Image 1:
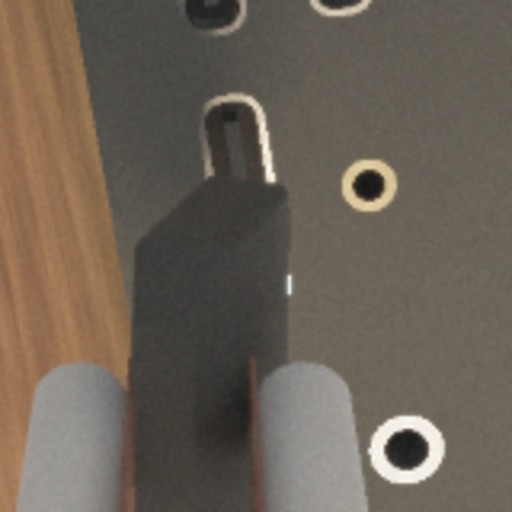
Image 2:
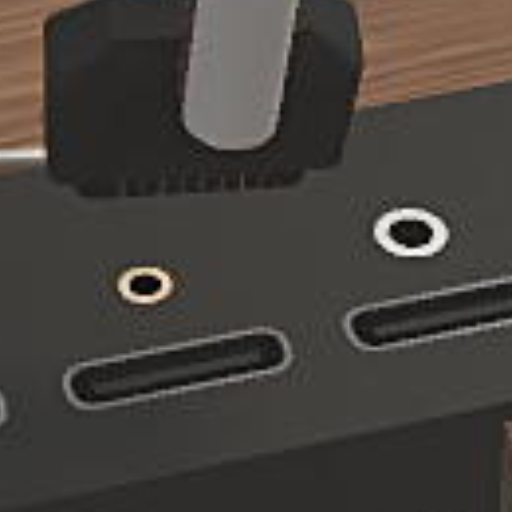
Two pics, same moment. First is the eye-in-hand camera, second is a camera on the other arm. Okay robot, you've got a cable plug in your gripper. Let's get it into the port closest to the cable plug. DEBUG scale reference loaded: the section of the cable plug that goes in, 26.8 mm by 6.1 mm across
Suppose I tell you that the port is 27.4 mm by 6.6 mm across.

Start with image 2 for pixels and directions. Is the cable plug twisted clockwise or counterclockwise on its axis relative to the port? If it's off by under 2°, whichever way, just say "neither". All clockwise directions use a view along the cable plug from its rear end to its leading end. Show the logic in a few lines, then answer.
Across its leading end, its midline runs from (72, 179) to (302, 164)
Matched to the port, that would run from (75, 194) to (298, 149)
So it's rolled about 9° clockwise
Answer: clockwise
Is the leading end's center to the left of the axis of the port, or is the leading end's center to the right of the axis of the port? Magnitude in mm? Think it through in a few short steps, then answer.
Leading end at (188, 171), port at (178, 368)
Gap along the axis ≈ 31.4 mm
Pushed straight in, it lands at (189, 365)
Its miss has a component of 11.6 px right
Scale that way ≈ 8.02 px/mm
Offset = 11.6 / 8.02 = 1.4 mm
Answer: right, 1.4 mm
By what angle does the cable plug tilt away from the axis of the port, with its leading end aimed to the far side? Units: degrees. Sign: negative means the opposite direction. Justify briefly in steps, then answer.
Leading end at (188, 171)
10 mm back along its center line: (193, 126)
If it were straight, that would be at (187, 103)
The difference has a component of 18.7 px to the near side
At about 5.51 px/mm, that's 18.7 / 5.51 = 3.4 mm
Its rear end leans asin(3.4 / 10) = 20° that way, so its leading end points to the far side
Answer: 20
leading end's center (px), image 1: (262, 303)
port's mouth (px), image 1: (244, 205)
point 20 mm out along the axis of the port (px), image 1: (253, 257)
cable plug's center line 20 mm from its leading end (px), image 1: (205, 374)
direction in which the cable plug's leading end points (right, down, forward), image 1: [0.32, -0.27, 0.91]
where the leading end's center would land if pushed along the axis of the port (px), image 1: (246, 216)
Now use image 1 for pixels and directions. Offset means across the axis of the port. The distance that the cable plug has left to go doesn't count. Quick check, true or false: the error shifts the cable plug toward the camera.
False
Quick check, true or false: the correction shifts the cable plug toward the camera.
True
